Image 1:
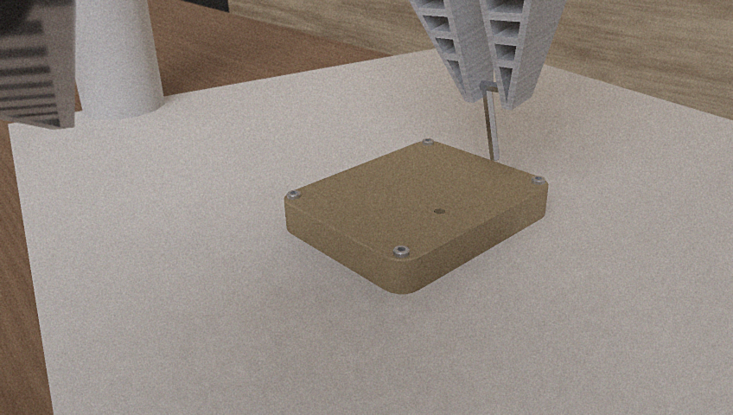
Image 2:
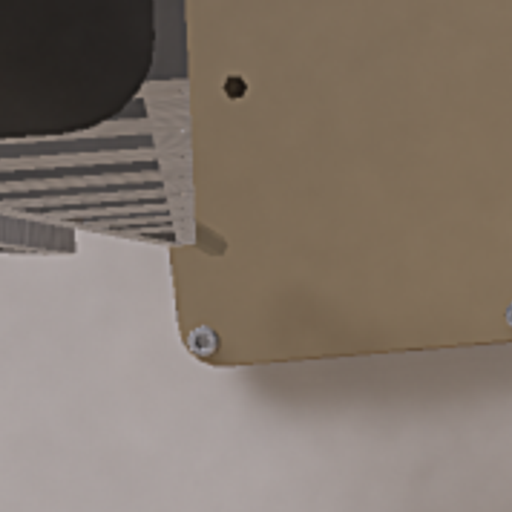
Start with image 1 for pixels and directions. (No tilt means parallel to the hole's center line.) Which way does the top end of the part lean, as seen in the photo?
Left

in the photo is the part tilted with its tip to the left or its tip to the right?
right

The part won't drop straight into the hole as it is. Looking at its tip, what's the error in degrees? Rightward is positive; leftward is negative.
+9°

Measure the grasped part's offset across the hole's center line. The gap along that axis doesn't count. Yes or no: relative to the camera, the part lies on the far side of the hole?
Yes

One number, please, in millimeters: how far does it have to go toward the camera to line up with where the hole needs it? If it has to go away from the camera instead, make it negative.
+23 mm

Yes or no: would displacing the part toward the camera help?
Yes

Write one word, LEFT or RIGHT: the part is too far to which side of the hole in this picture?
RIGHT

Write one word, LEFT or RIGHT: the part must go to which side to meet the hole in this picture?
LEFT

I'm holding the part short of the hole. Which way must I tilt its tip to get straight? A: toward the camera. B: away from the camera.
A

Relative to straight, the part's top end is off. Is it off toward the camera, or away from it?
toward

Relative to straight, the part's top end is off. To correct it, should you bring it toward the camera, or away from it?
away
